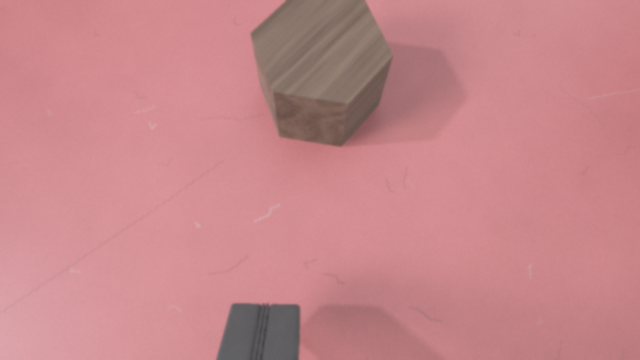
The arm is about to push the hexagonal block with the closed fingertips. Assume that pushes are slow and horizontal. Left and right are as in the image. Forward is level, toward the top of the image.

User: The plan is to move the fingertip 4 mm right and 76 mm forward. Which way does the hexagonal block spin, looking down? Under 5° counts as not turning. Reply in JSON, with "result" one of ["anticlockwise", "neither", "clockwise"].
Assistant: {"result": "clockwise"}

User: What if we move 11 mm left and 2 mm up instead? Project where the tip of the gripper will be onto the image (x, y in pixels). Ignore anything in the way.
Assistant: (214, 320)

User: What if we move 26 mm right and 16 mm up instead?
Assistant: (394, 317)
